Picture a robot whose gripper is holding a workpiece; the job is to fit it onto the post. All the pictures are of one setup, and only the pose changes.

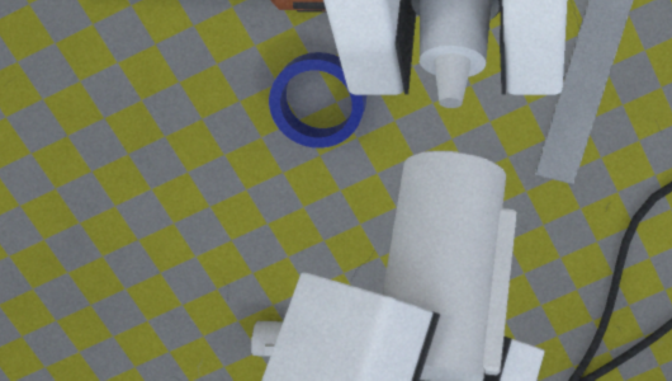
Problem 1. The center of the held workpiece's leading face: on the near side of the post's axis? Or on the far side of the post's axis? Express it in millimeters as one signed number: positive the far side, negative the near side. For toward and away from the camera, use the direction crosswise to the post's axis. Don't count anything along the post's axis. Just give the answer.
1.4

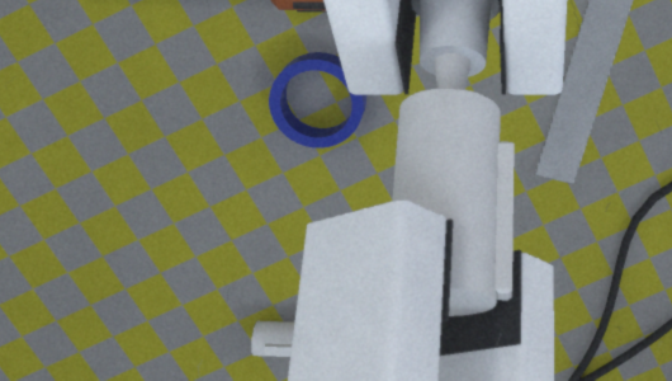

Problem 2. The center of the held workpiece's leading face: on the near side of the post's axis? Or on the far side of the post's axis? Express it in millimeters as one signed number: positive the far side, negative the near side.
0.0

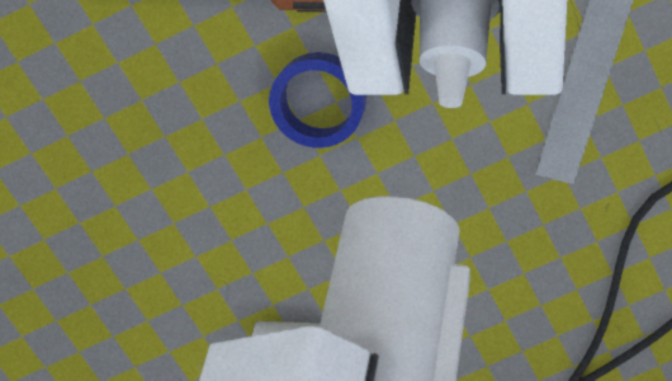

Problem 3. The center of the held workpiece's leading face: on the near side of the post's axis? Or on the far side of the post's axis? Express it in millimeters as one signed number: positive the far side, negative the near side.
-8.2

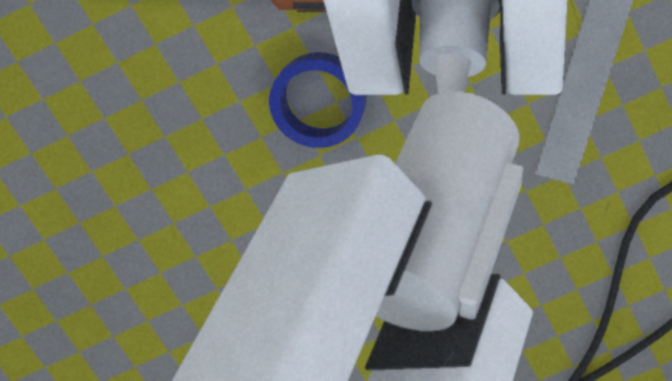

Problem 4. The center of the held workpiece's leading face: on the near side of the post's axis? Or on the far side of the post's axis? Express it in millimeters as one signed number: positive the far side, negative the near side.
-3.6
